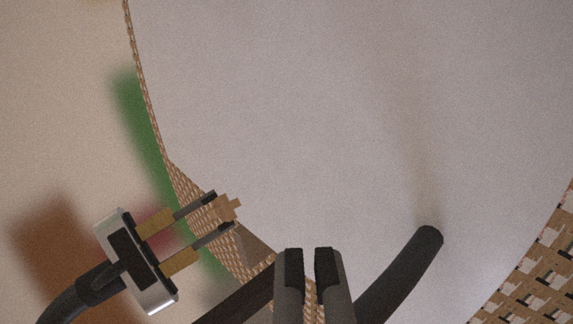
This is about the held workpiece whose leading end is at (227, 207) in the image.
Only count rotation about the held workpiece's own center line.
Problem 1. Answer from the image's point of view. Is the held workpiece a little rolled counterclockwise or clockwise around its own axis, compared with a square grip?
Clockwise
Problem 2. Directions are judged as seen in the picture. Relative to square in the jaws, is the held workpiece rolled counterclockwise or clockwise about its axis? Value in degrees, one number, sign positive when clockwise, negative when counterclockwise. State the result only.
6
